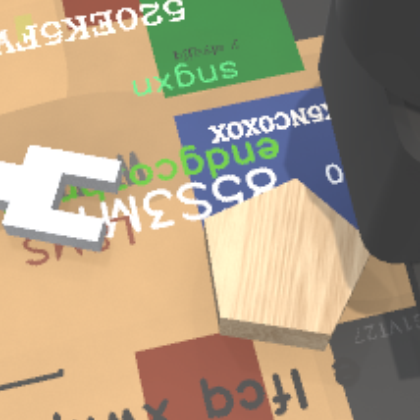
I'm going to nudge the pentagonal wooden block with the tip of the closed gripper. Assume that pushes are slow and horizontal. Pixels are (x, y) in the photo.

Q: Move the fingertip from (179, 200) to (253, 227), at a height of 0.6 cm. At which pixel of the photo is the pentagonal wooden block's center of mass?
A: (283, 267)

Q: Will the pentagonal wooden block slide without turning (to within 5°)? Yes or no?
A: No
